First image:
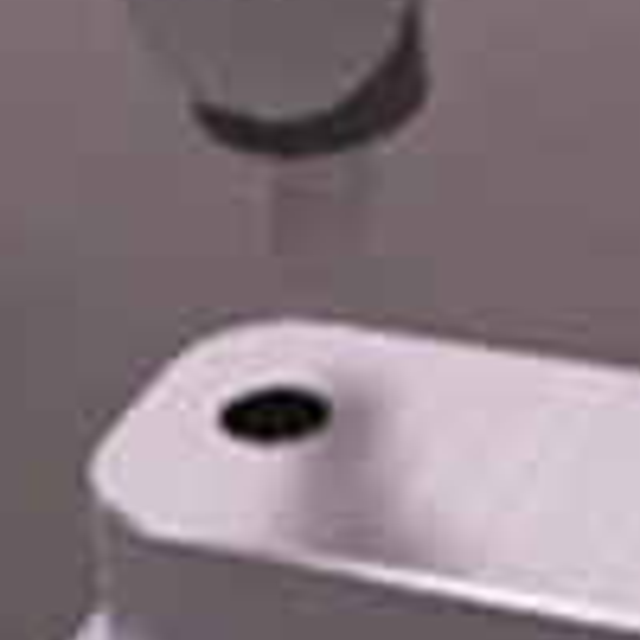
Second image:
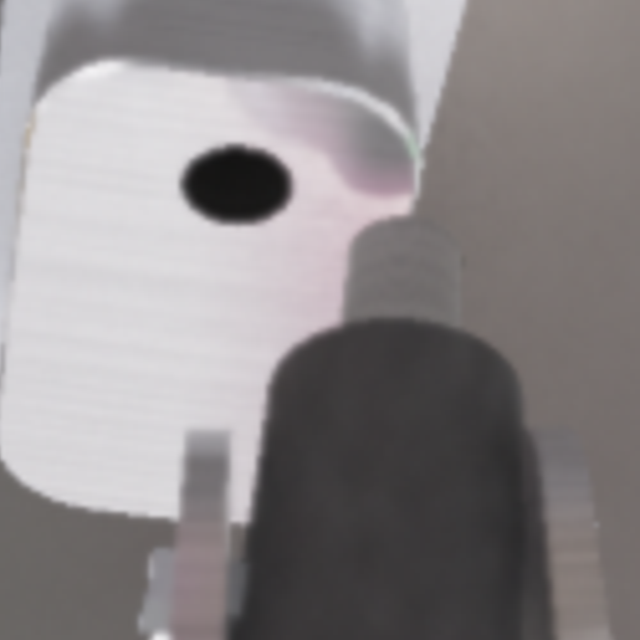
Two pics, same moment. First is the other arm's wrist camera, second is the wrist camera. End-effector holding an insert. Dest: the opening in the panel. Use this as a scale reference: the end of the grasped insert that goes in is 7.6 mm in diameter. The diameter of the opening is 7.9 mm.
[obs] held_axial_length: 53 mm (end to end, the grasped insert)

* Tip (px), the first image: [327, 263]
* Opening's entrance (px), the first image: [274, 415]
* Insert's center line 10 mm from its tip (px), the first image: [314, 137]
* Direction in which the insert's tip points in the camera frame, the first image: [0.13, 0.75, 0.65]
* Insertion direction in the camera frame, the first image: [0.10, 0.81, 0.58]
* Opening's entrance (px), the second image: [237, 186]
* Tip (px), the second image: [404, 253]
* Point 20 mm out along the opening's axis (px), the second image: [227, 406]
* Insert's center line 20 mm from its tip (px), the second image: [388, 486]
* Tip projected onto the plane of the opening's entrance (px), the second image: [400, 198]
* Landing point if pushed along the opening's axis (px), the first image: [332, 332]
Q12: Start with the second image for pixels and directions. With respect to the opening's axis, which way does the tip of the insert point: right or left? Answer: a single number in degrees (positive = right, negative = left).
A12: 5
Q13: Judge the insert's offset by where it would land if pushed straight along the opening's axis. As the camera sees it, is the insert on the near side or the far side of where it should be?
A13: the far side
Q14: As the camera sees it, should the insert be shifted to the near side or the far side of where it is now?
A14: the near side
